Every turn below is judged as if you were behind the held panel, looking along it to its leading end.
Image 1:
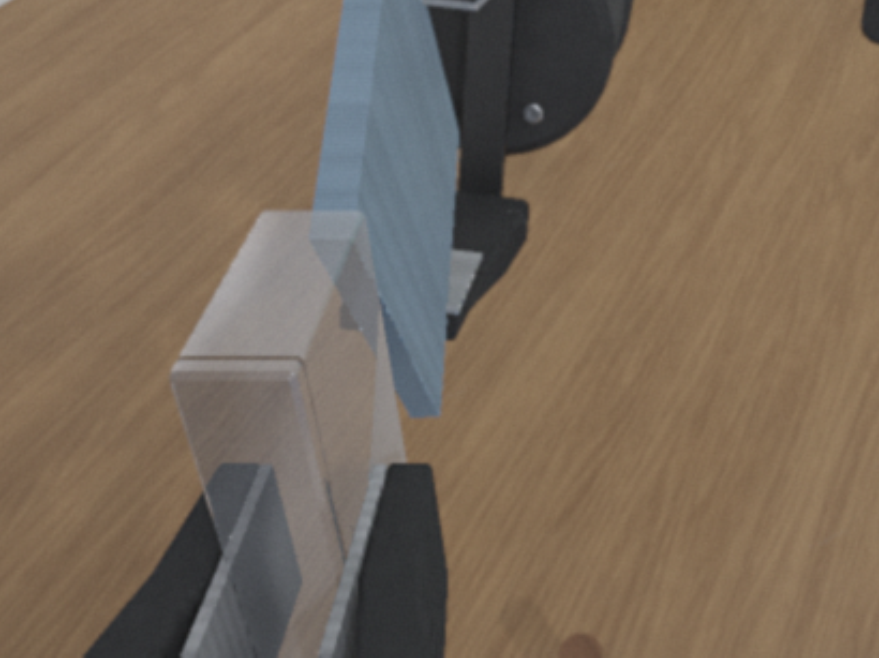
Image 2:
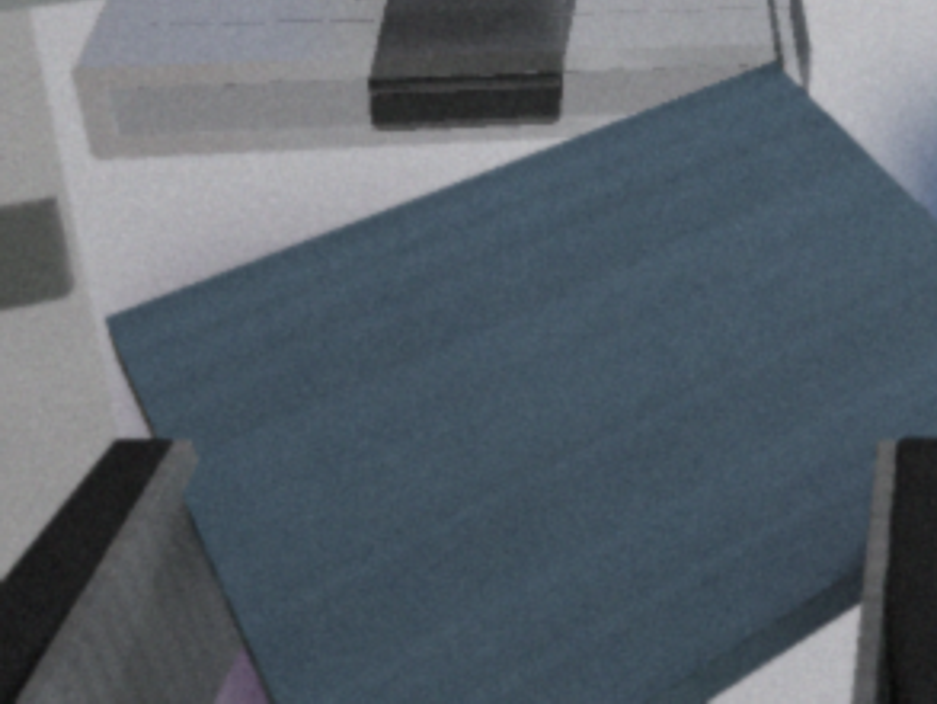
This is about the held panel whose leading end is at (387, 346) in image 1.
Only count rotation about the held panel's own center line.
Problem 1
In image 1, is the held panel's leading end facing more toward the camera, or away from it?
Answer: toward

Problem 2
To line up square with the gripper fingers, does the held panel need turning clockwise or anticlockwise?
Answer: anticlockwise

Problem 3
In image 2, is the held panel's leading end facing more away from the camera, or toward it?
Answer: away
